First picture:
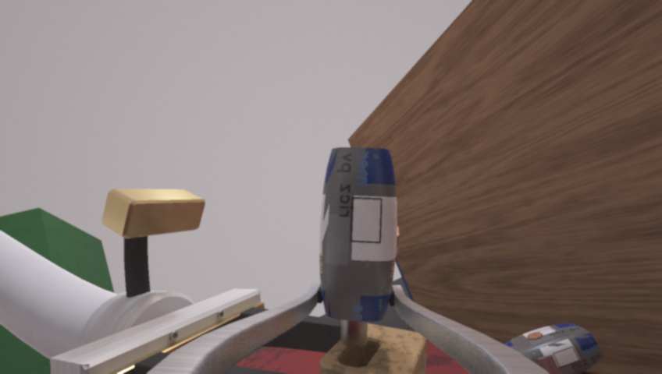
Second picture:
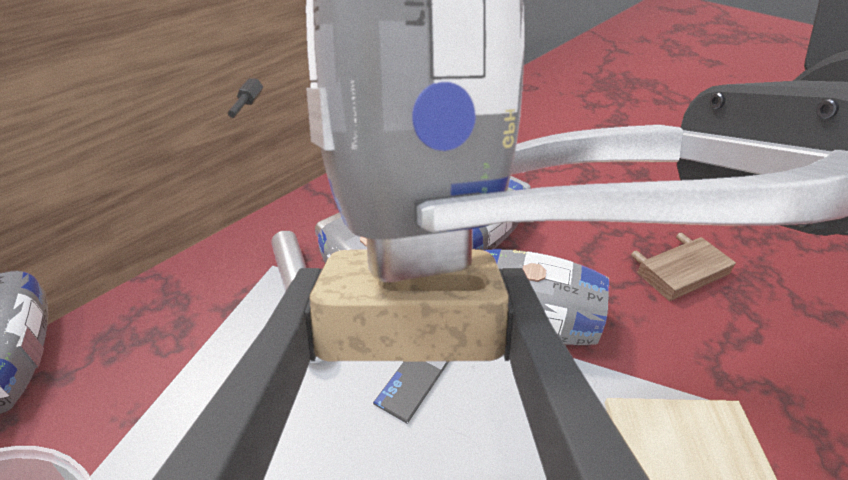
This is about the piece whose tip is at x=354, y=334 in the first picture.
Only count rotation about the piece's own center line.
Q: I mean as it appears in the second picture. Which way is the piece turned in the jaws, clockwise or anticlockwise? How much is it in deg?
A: anticlockwise, 1°
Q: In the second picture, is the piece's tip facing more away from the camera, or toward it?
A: away
